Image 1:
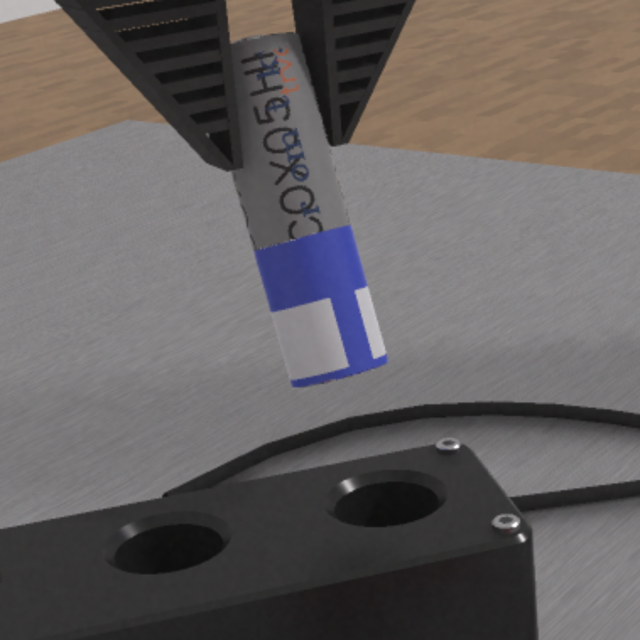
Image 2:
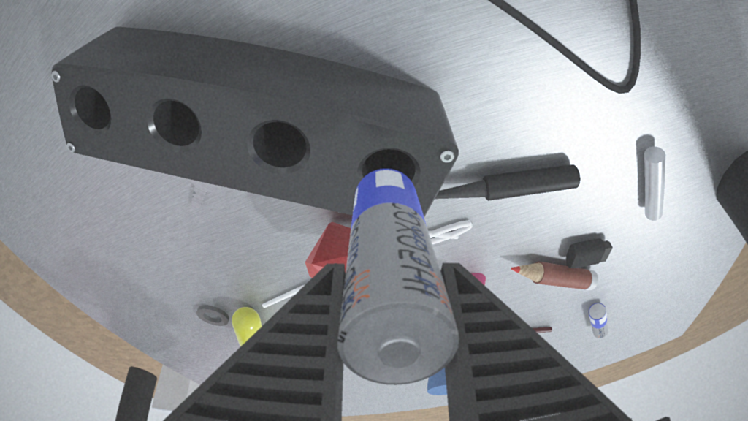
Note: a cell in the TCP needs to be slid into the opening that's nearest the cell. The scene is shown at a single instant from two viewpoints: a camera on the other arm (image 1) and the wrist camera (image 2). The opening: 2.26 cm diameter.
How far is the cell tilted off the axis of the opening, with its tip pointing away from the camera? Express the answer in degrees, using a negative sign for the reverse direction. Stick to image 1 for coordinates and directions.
-18

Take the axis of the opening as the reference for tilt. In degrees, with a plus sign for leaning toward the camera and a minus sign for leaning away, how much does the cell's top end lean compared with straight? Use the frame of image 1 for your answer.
-18°
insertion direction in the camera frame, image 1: [0.07, 0.90, 0.44]
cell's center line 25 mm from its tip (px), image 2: (388, 230)
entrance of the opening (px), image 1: (385, 497)

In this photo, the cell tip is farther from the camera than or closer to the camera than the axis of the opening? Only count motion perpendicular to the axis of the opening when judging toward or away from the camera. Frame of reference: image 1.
farther
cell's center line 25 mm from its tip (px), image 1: (308, 260)
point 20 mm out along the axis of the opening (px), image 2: (390, 207)
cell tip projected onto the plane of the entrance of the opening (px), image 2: (384, 154)
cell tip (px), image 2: (385, 197)
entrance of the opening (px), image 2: (388, 174)
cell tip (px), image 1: (340, 375)
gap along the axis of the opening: 25.8 mm
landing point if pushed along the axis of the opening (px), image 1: (352, 484)
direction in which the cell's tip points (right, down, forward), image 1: [0.26, 0.96, 0.15]
